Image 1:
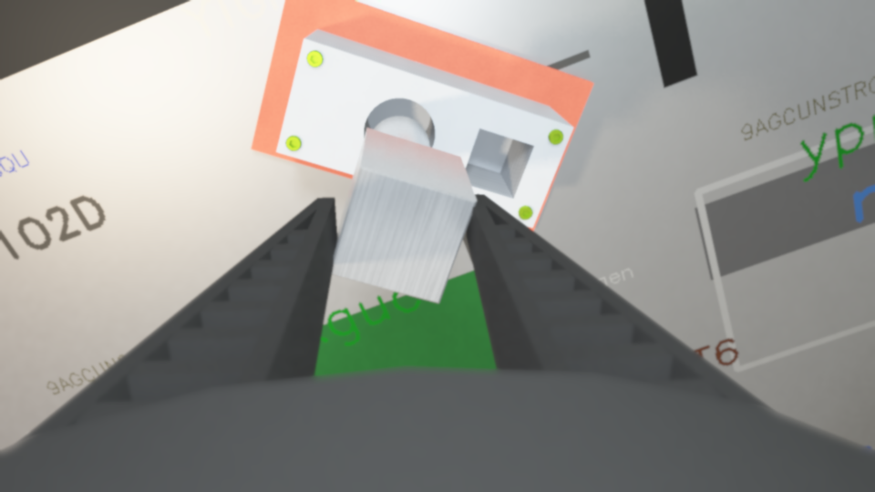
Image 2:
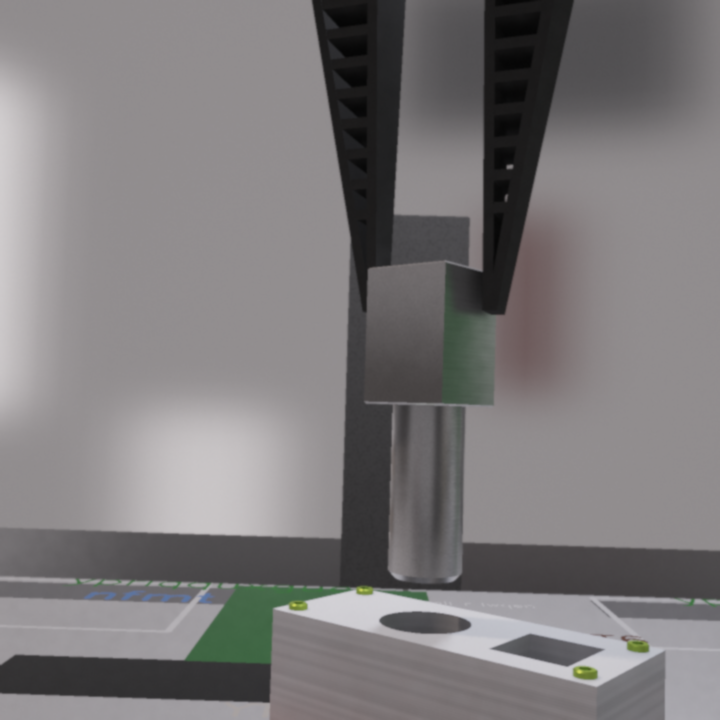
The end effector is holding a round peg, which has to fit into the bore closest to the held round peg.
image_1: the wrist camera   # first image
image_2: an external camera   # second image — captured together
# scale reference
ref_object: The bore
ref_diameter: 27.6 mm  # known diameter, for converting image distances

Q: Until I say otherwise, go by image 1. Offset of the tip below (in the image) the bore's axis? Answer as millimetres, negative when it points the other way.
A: 0.9
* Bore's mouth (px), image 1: (399, 134)
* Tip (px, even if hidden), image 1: (399, 144)
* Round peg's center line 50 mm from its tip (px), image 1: (400, 185)
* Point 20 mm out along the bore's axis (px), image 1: (399, 146)
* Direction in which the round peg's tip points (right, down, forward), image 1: [-0.06, -0.38, 0.92]
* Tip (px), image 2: (424, 577)
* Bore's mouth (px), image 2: (425, 622)
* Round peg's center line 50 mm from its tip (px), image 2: (429, 409)
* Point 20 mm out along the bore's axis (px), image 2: (426, 554)
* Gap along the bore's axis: 13.3 mm
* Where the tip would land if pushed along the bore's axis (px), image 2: (423, 622)
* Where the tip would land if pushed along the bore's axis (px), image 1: (399, 136)
